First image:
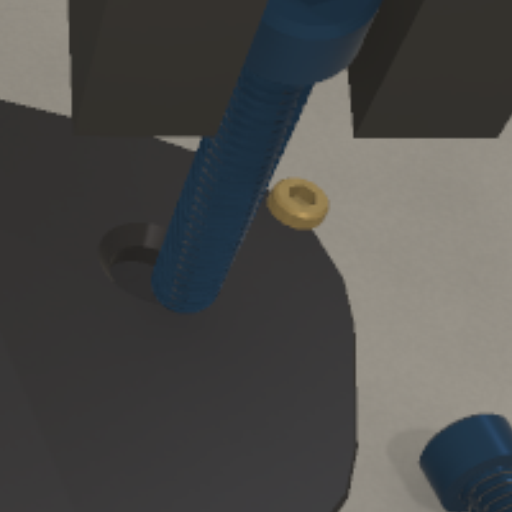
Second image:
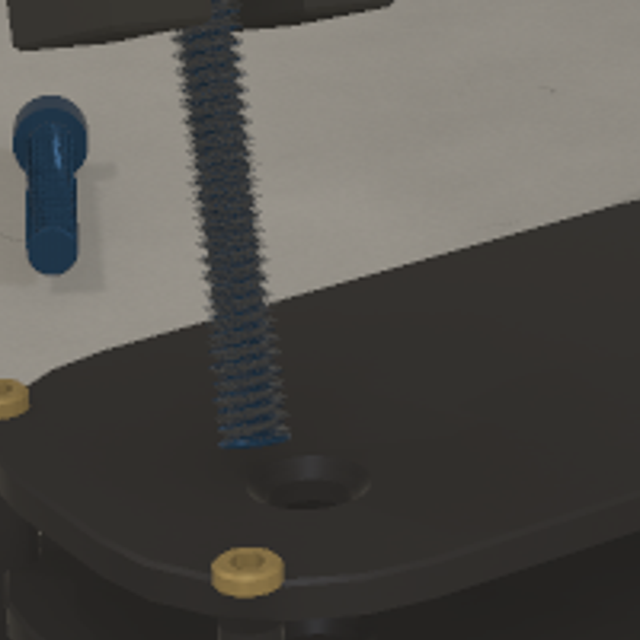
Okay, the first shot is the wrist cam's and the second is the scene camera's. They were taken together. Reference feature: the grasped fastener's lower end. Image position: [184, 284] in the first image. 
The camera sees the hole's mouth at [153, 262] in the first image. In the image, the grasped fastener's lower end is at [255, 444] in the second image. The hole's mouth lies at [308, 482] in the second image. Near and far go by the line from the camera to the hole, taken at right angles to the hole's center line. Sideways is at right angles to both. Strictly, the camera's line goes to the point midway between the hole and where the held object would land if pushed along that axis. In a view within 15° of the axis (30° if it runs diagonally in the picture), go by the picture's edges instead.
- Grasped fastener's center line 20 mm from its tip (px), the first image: [236, 158]
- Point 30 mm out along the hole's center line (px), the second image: [294, 114]
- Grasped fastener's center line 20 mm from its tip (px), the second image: [225, 190]
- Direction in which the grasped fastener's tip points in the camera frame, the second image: [0.13, 0.97, 0.20]
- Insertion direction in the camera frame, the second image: [0.08, 0.85, 0.53]
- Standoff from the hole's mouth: 2 mm
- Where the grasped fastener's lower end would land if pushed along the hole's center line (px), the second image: [256, 470]
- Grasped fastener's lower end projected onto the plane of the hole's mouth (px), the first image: [175, 303]
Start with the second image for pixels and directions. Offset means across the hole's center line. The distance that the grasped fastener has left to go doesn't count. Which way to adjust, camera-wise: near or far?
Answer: Near.
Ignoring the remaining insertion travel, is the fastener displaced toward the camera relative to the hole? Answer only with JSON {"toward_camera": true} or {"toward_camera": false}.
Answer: {"toward_camera": false}
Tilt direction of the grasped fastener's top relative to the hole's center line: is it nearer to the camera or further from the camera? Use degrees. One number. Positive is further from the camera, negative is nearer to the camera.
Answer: 20
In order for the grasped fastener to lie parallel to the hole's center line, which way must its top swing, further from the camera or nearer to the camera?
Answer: Nearer
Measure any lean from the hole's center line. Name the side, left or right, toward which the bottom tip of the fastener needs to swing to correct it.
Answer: left
